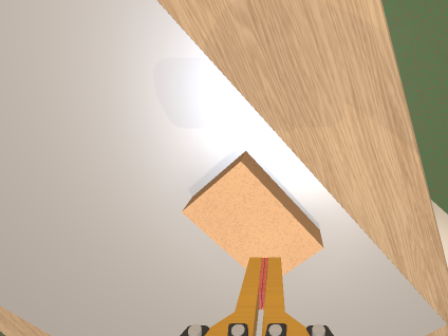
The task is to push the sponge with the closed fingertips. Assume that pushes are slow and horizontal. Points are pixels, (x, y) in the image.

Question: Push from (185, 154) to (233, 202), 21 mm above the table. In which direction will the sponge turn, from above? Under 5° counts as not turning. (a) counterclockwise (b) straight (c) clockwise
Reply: b
